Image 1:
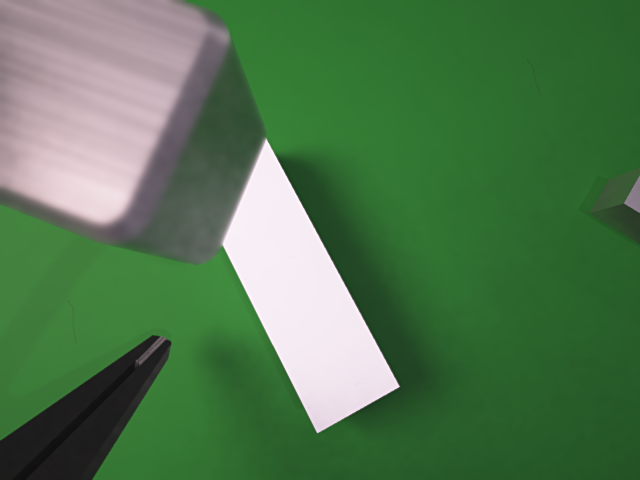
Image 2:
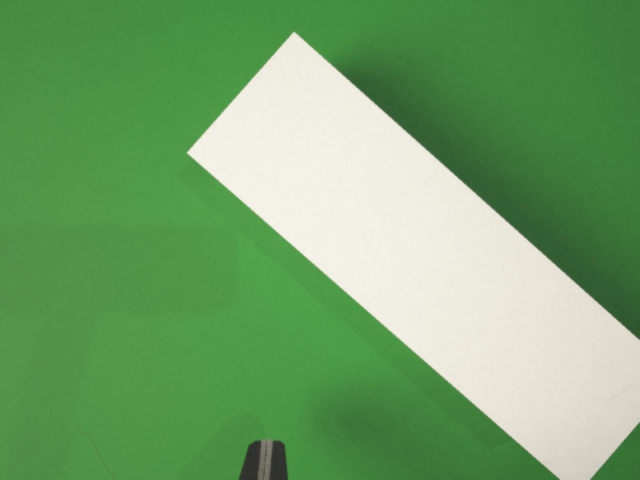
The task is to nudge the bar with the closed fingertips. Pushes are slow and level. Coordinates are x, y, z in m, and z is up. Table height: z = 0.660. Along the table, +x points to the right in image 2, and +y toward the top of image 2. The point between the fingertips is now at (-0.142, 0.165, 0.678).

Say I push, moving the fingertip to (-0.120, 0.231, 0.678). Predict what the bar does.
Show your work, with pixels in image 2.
The push goes from (268, 449) to (351, 193).
In image 2, it goes mostly up.
The center of mass is at (421, 262). Projected to the push's height, it's at (426, 263).
The push's line passes left of the center of mass.
Pushing up, left of the center of mass, turns it clockwise.
Answer: It slides, and turns clockwise by about 20° (seen from above).

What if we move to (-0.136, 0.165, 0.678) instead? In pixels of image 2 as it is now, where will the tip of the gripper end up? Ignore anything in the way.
(291, 448)
